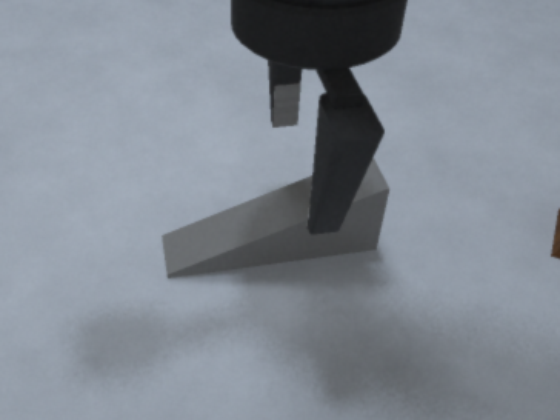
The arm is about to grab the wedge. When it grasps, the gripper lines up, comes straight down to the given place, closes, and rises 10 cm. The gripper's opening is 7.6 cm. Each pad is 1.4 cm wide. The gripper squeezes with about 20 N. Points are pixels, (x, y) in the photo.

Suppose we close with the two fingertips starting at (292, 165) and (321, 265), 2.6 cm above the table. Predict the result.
It's held firmly, and lifts cleanly.
